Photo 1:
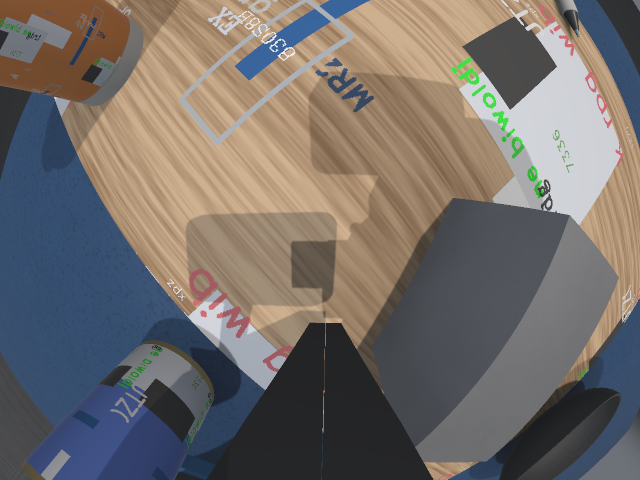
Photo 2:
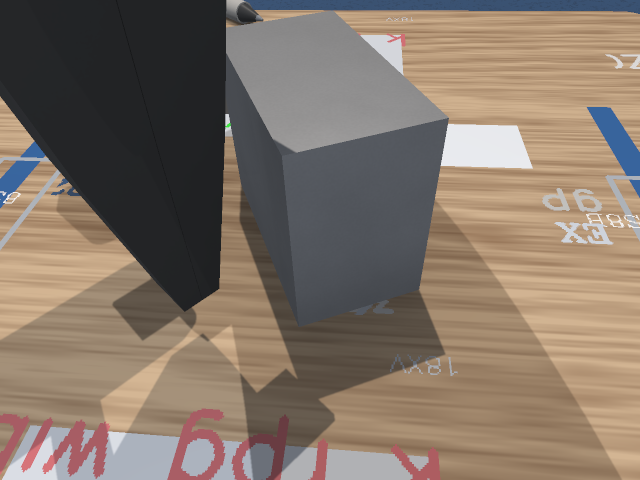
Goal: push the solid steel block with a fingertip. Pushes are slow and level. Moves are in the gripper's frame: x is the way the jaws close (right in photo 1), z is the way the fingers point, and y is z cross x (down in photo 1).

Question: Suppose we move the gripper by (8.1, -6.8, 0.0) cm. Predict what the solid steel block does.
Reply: It slides, and turns clockwise by about 20° (seen from above).

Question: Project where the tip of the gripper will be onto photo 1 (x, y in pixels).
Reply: (512, 184)

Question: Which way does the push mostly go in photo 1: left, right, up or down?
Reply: right

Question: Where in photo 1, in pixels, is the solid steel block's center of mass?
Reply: (482, 326)

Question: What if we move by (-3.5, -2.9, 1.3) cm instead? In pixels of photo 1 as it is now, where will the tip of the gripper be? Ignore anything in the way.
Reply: (249, 261)

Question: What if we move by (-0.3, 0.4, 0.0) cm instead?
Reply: (318, 344)

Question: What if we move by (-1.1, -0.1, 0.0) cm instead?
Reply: (300, 334)

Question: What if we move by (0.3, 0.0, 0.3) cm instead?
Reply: (331, 334)

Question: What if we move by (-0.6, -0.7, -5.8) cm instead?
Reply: (296, 442)
